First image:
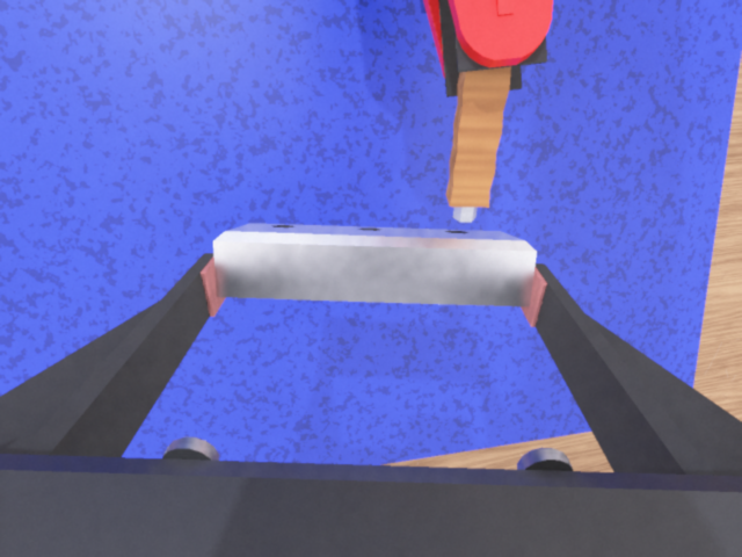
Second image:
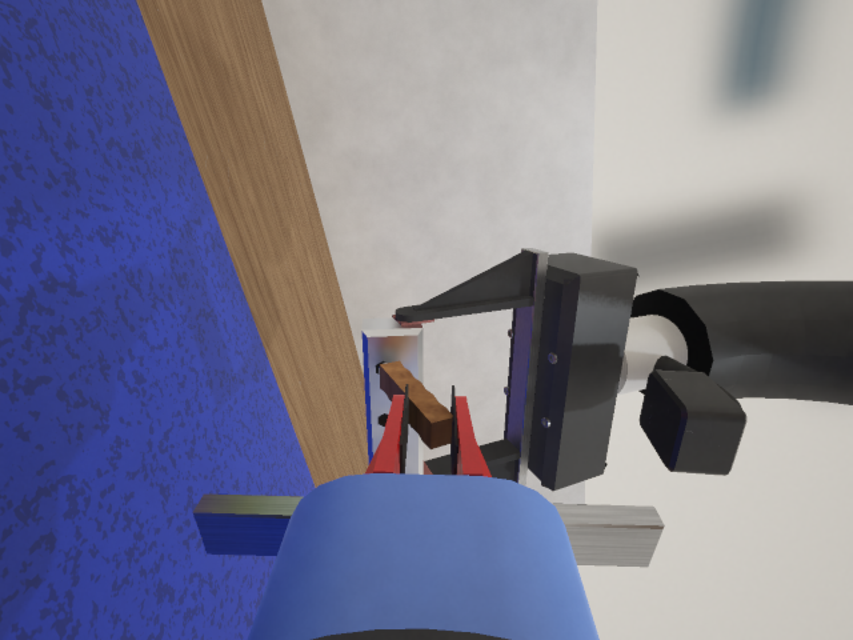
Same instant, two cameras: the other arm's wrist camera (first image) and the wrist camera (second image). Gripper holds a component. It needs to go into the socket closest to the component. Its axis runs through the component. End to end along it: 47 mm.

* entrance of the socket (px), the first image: (456, 232)
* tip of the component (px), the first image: (464, 218)
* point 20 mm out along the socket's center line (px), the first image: (462, 156)
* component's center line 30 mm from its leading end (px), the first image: (480, 99)
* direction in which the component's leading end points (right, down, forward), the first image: [-0.01, 0.84, 0.54]
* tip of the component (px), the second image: (385, 369)
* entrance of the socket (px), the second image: (383, 368)
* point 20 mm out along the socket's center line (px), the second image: (384, 393)
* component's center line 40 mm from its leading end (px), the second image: (431, 421)
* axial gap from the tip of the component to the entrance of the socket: 3.9 mm
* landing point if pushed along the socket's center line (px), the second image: (384, 364)
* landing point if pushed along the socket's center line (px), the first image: (463, 232)
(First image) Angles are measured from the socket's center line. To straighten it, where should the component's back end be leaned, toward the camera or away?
It should be leaned away from the camera.
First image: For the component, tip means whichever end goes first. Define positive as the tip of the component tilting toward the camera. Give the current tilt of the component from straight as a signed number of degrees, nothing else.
-20
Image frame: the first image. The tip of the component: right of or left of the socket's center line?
right
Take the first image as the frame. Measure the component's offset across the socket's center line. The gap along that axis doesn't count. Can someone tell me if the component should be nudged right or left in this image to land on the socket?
It should be nudged left.
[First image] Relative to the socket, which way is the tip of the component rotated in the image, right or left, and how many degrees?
Left, 3 degrees
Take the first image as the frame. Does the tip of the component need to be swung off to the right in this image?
Yes.
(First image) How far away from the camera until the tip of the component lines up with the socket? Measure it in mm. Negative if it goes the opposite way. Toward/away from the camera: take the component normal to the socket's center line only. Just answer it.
+0.4
